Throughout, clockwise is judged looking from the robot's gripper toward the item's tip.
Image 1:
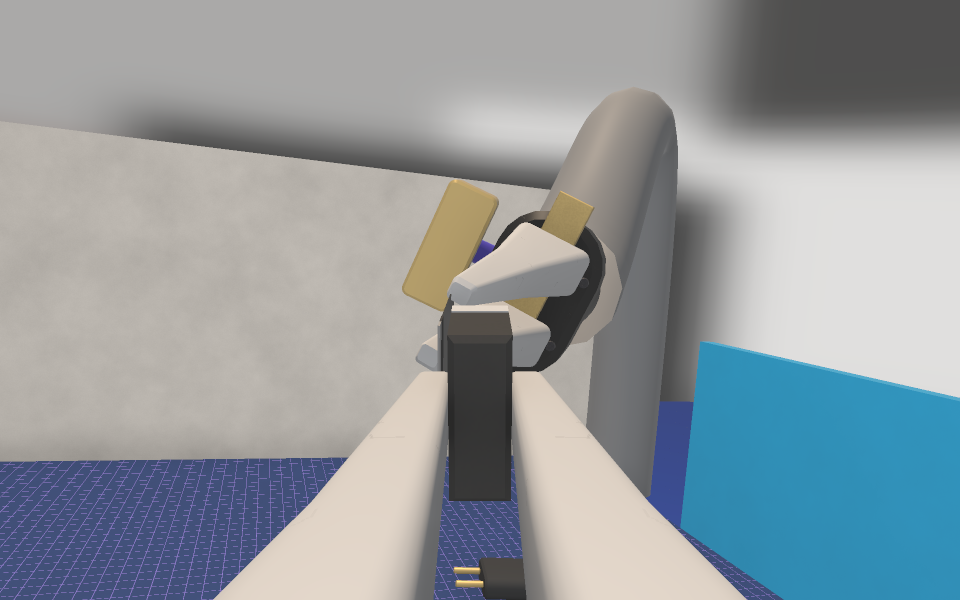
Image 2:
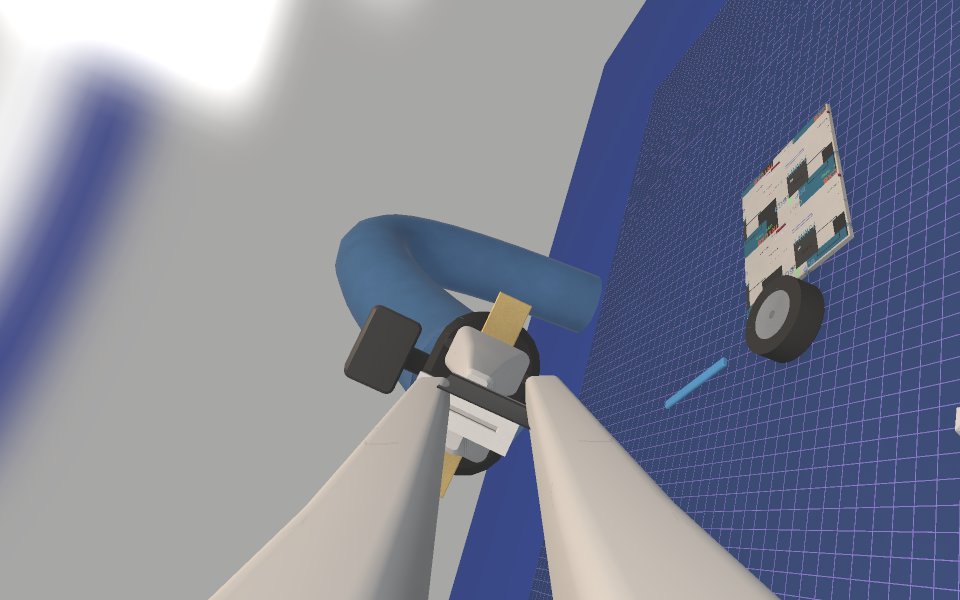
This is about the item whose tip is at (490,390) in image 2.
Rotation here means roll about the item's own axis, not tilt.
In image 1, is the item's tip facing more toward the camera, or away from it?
toward

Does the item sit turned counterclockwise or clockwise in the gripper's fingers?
clockwise

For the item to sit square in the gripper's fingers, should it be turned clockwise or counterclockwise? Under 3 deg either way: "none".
counterclockwise

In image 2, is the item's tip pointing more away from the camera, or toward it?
away
